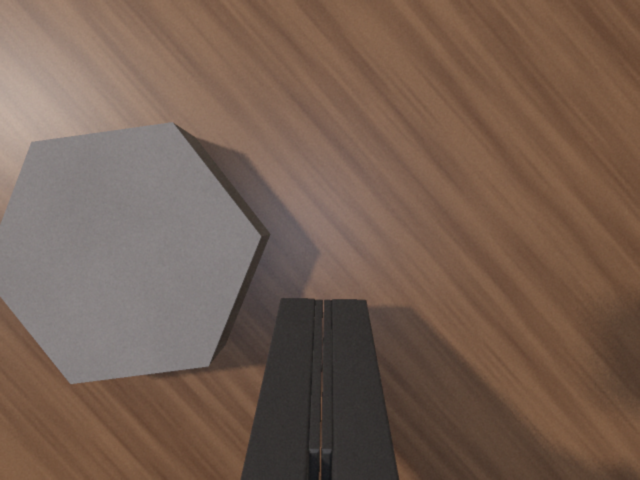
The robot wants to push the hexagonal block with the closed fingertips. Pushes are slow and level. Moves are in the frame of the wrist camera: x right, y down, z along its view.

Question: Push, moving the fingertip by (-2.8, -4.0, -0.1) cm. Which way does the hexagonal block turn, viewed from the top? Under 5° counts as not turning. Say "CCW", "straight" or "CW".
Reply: CCW

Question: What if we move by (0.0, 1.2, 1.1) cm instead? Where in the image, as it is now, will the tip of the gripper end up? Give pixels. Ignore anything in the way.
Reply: (323, 369)

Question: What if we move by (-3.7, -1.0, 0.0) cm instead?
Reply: (164, 287)
